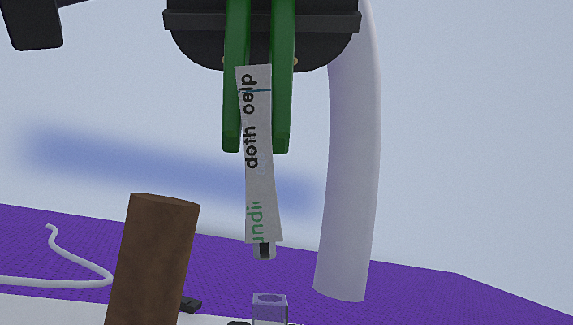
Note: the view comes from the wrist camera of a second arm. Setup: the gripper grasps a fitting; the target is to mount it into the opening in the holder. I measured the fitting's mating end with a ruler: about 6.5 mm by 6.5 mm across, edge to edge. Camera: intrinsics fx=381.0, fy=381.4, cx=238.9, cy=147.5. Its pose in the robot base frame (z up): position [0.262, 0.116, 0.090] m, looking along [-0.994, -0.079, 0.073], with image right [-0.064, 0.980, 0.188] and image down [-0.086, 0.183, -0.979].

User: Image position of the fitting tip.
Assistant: (264, 257)
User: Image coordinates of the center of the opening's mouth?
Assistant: (269, 298)
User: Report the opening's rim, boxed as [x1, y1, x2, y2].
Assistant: [258, 294, 282, 302]
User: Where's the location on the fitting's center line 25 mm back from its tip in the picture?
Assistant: (259, 170)
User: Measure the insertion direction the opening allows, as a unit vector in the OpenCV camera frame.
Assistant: [-0.04, 1.00, -0.08]
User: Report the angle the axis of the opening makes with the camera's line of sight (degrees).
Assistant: 74
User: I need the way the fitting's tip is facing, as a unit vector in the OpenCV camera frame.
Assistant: [0.06, 0.99, -0.08]
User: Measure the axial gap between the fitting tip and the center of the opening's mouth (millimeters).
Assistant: 11.0
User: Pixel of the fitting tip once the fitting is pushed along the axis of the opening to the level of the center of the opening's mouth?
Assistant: (263, 297)
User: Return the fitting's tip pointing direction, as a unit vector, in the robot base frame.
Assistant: [-0.01, 0.25, -0.97]
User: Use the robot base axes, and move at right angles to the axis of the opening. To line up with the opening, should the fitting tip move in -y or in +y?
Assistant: +y
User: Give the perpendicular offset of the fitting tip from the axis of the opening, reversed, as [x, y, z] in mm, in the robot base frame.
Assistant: [0.2, 1.7, 0.3]
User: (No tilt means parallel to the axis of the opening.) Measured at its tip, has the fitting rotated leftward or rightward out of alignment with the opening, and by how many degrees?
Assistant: Rightward, 5°
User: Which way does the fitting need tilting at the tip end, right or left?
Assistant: Left
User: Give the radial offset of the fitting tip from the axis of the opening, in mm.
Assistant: 1.7
